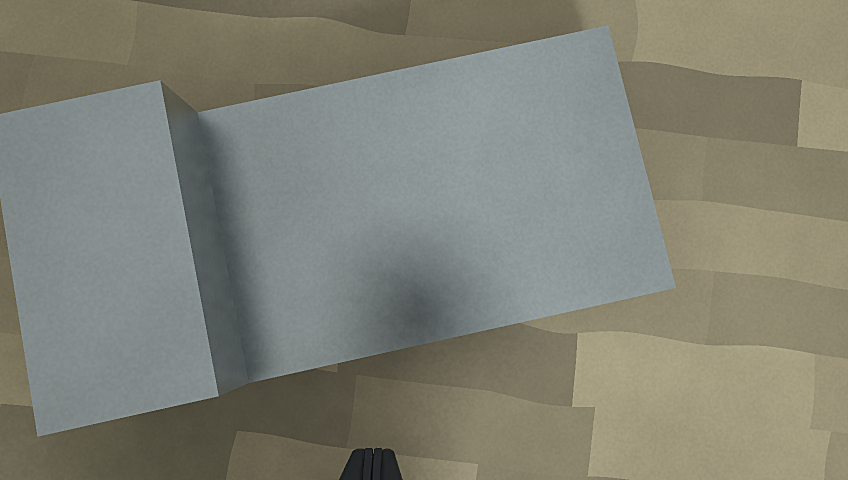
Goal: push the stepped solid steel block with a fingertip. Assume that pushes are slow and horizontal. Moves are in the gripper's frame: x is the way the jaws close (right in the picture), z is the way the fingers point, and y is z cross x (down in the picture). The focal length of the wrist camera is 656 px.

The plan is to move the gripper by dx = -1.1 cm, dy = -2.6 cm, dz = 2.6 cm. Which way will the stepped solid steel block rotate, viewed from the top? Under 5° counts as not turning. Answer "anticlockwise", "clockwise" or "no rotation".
no rotation

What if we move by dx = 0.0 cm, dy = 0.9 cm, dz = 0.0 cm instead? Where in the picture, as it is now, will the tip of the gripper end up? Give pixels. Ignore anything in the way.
[375, 478]

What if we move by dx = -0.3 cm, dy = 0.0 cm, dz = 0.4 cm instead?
[363, 437]

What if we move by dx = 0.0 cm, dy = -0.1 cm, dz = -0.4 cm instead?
[372, 472]
